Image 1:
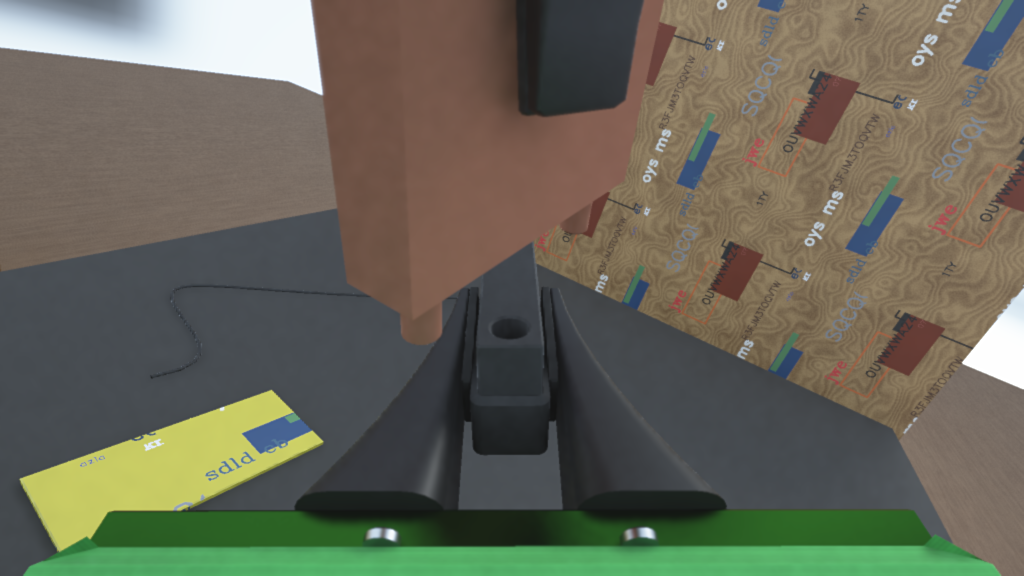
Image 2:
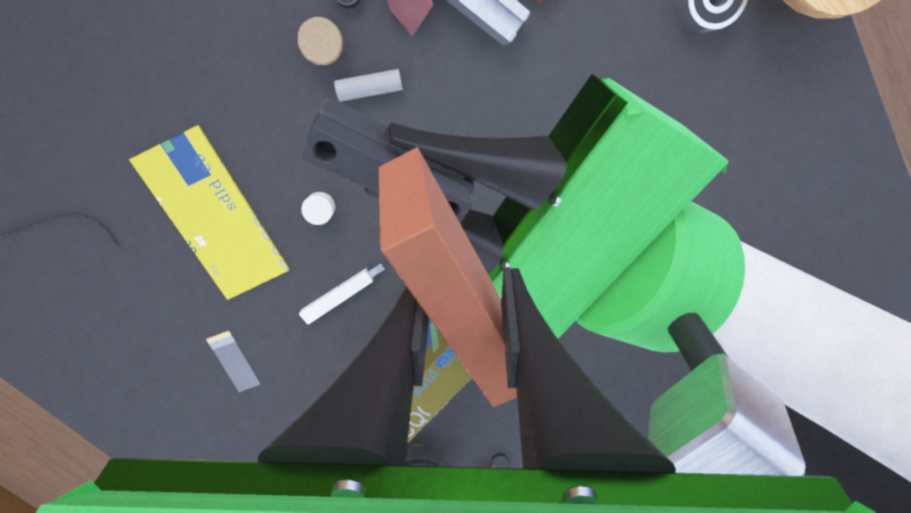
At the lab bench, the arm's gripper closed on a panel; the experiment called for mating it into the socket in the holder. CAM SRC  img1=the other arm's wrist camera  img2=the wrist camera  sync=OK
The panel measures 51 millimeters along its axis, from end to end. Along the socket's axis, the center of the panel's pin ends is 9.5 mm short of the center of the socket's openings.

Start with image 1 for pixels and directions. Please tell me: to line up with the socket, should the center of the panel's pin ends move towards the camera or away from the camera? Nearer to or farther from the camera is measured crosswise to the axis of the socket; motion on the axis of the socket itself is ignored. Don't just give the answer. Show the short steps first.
Image 1: leading end at x=510, y=272, socket at x=509, y=270
Image 2: leading end at x=441, y=221, socket at x=389, y=182
Let g be the gap along the axis, d the offset away from image 1's camera, and s the offset to the right in image 1
s ≈ 0.1 mm
In image 1 it looks -0.5 mm out along the axis: 0.89 g + 0.46 d = -0.5
In image 2 it looks 18.8 mm across the axis (right is positive): -0.97 d + 0.24 s = 18.8
Solving: g = 9.4 mm, d = -19.4 mm
=> away
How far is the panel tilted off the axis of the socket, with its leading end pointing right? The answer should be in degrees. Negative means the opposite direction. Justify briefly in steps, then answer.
Leading end at x=510, y=272
20 mm back along its center line: x=520, y=165
If it were straight, that would be at x=509, y=161
The difference has a component of 10.0 px right
At about 6.37 px/mm, that's 10.0 / 6.37 = 1.6 mm
Its back end leans asin(1.6 / 20) = 5° that way, so its leading end points left
=> -5
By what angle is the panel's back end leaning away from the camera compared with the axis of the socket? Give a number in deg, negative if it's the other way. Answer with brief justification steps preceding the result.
If it were straight, the panel would be seen about 62° from end-on
It's seen about 57° from end-on
Its back end leans 62 - 57 = 5° towards the camera, so its leading end points away from the camera
=> -5
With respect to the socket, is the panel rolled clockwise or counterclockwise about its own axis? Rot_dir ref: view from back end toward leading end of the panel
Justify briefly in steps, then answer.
Across its leading end, its midline runs from x=497, y=267 to x=523, y=279
Matched to the socket, that would run from x=494, y=271 to x=526, y=273
So it's rolled about 36° clockwise
=> clockwise
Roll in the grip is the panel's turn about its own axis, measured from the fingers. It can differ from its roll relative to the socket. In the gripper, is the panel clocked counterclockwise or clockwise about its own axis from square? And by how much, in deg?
counterclockwise, 25°
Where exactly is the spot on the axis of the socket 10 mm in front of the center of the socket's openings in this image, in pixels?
x=509, y=228
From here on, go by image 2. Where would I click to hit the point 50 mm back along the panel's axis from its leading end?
x=467, y=327
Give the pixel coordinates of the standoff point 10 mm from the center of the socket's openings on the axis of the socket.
x=386, y=197
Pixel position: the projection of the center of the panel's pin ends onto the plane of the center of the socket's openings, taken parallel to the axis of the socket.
x=441, y=206
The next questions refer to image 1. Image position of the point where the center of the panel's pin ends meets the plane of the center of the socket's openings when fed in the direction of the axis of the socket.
x=510, y=318
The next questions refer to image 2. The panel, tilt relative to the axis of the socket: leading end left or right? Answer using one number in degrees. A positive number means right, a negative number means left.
-7
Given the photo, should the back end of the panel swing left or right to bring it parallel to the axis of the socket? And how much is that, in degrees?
left, 7°
